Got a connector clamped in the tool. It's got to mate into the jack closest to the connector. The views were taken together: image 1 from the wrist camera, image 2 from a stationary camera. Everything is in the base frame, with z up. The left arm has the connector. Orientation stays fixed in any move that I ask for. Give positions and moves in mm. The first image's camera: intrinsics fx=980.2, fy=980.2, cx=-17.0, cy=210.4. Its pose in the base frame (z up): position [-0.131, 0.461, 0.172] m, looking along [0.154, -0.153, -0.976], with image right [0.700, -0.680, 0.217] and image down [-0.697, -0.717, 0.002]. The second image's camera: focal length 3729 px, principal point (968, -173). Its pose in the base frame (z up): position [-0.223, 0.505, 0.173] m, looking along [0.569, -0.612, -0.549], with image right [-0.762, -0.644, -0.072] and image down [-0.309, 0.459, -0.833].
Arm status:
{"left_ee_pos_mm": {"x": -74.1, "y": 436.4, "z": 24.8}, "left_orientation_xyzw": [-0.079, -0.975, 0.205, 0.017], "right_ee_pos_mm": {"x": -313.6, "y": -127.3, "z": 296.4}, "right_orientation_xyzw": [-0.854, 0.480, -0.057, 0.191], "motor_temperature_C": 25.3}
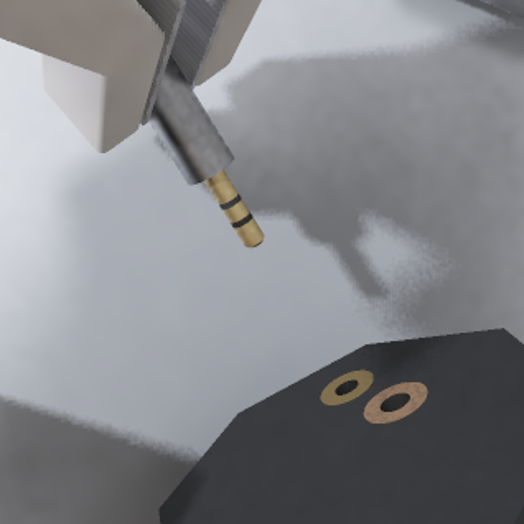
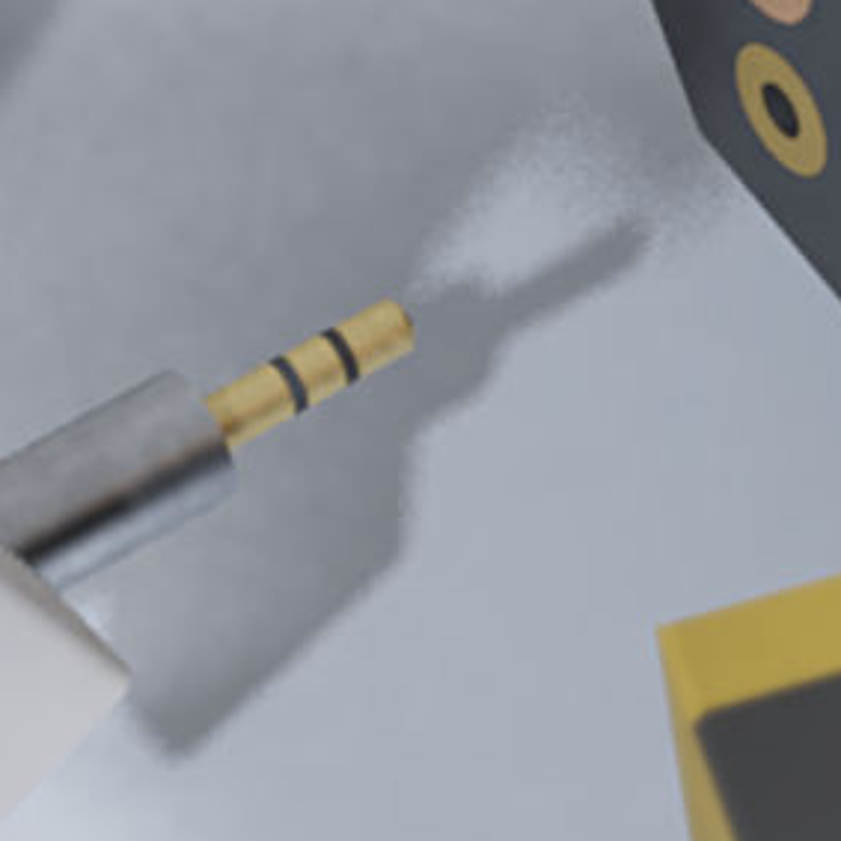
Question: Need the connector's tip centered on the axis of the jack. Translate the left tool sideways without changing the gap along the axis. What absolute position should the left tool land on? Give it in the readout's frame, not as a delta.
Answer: {"x": -74.1, "y": 436.4, "z": 25.0}

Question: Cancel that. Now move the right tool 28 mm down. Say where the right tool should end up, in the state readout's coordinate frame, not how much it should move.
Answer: {"x": -313.6, "y": -127.3, "z": 268.4}
